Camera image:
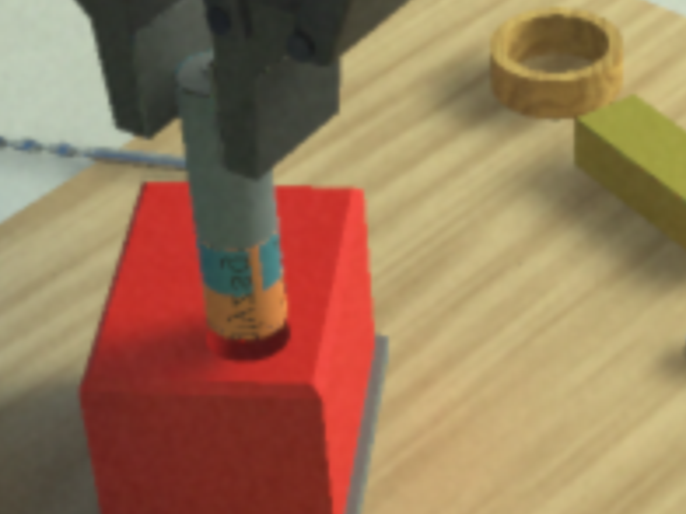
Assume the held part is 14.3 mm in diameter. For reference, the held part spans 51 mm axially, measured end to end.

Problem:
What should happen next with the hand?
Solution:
It's lined up and straight, so guide it straight in.
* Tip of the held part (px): (247,316)
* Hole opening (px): (248,335)
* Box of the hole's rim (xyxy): [206, 308, 291, 362]
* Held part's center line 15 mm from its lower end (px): (238,247)
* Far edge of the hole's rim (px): (245,309)
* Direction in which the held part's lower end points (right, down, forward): [0.03, 0.70, 0.72]
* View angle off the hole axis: 51.8°

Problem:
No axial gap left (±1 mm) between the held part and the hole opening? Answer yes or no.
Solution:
No
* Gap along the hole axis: 4.2 mm
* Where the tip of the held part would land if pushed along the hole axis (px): (249,335)
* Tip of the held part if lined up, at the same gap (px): (246,316)
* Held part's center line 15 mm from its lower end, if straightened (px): (239,247)
